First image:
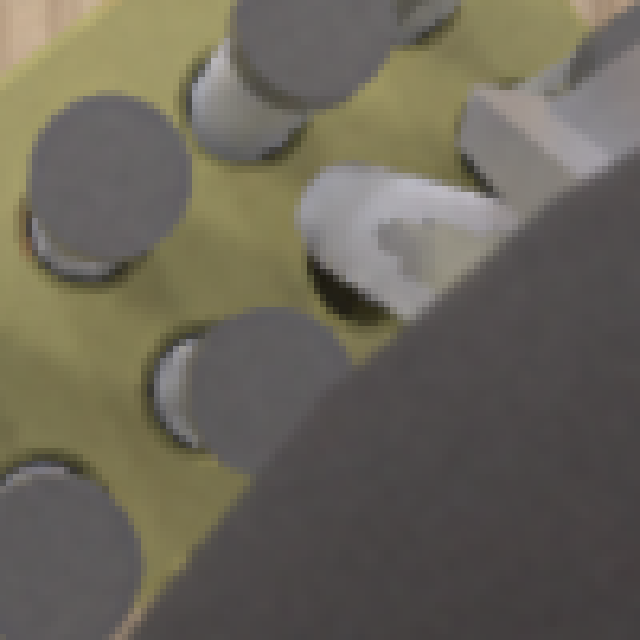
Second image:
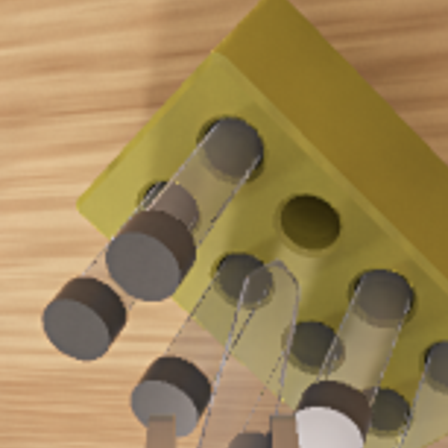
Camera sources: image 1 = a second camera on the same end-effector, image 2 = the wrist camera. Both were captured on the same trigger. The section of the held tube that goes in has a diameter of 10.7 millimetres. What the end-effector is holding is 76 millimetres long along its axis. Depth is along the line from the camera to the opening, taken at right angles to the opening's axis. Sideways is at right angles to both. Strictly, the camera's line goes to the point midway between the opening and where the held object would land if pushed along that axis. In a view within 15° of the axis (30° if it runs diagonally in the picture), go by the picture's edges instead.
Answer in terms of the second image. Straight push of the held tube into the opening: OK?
No. Swing the held tube's tail end 8.2 degrees to the left and 7.4 degrees further from the camera, pivoting on its tip. Move the held tube 1.3 mm to the right and 6.8 mm nearer to the camera. Then push it straight in.
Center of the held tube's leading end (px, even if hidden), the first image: (333, 208)
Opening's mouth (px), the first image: (368, 265)
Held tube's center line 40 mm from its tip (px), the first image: (442, 258)
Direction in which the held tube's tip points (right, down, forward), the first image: [-0.09, 0.03, 0.99]
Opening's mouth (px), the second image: (308, 226)
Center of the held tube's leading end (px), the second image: (278, 265)
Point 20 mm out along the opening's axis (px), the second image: (277, 281)
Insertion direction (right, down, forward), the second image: [0.34, -0.59, 0.73]
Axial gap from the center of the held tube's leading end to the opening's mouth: 6.8 mm
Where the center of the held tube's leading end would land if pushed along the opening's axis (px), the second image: (288, 247)
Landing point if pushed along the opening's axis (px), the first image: (320, 215)
